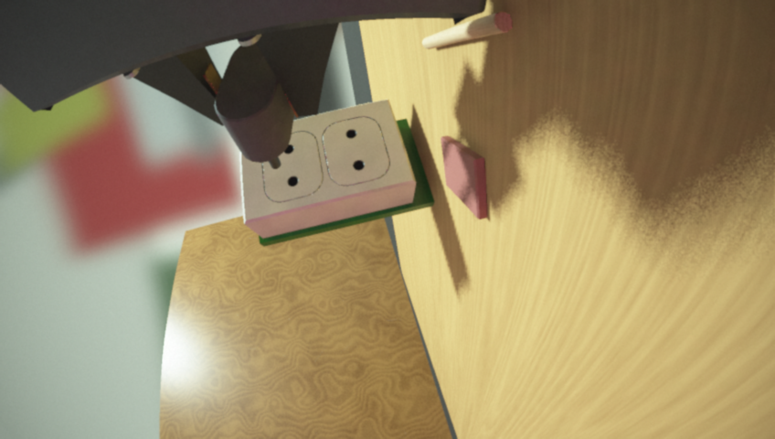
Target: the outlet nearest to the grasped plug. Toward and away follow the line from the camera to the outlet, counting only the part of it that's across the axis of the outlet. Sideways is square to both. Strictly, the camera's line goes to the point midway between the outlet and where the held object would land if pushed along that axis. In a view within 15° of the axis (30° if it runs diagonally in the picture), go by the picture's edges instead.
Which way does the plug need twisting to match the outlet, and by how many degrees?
Counterclockwise, 13.3°

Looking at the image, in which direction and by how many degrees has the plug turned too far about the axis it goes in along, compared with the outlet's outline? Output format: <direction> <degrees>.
clockwise 13.3

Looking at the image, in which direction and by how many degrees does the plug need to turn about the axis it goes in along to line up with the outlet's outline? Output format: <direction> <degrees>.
counterclockwise 13.3

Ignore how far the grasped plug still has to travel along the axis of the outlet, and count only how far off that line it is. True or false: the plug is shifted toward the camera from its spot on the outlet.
True

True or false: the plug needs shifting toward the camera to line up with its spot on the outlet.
False

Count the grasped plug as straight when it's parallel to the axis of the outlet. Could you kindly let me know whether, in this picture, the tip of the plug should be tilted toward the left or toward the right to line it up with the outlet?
The tip should be tilted toward the right.

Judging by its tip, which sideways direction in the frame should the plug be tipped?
Right
